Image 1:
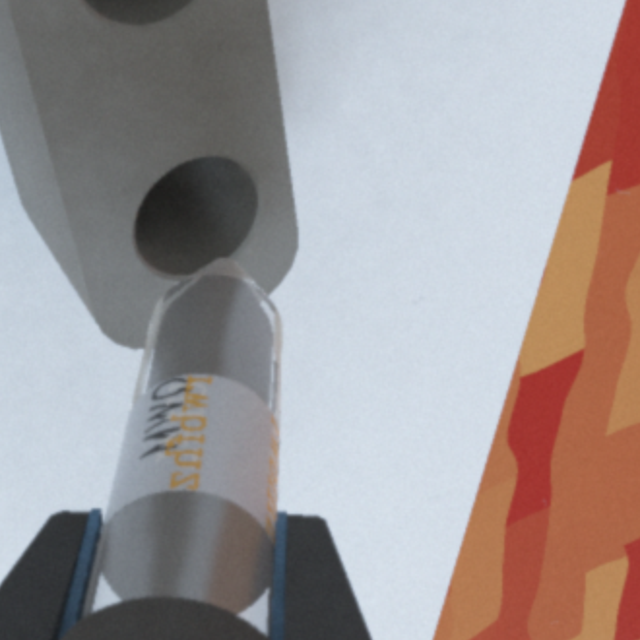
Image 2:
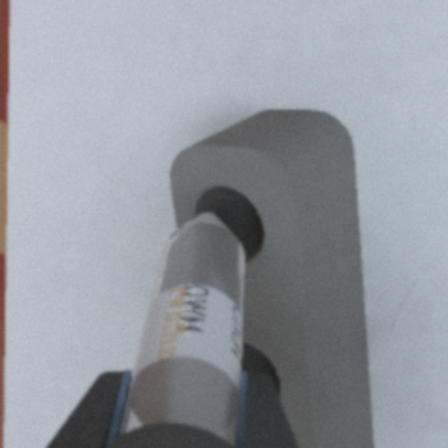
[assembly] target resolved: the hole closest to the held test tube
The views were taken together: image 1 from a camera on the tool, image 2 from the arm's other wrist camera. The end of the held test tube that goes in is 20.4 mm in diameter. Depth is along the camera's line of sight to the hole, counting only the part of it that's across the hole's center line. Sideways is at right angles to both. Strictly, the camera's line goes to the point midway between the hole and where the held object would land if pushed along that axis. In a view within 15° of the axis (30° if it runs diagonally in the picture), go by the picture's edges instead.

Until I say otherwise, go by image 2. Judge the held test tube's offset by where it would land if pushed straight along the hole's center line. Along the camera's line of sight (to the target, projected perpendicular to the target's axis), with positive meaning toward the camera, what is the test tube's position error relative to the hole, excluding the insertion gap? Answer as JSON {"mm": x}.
{"mm": 3.3}
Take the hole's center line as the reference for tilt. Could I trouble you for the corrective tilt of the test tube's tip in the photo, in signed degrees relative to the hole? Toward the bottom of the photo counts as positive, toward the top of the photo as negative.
+23.0°
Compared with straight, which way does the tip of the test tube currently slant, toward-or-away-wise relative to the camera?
Away from the camera
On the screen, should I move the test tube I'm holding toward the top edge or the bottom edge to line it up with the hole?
bottom
